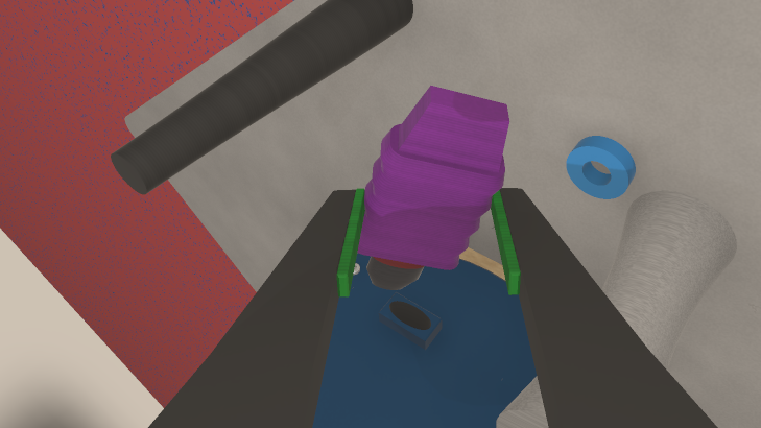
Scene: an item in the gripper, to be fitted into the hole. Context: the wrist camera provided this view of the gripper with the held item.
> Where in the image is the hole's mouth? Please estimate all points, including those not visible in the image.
[410, 315]
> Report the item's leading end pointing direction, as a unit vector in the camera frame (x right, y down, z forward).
[-0.30, 0.70, 0.64]
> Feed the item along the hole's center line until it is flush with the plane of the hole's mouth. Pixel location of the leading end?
[393, 345]
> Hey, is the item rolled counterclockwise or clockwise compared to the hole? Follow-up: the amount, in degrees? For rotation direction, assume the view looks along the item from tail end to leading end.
counterclockwise, 35.0 deg
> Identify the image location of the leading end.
[387, 284]
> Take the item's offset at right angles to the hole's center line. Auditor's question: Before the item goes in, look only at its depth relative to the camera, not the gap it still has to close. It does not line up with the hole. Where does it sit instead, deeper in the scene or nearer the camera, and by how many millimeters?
Nearer the camera, 9.4 mm
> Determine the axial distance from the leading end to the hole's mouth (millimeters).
29.8 mm
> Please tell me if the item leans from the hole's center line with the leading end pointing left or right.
left
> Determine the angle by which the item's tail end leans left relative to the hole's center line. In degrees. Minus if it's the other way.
-17.9
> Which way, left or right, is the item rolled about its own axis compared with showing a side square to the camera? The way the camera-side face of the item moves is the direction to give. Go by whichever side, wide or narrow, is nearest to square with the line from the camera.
right
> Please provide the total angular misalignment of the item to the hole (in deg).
18.0 deg
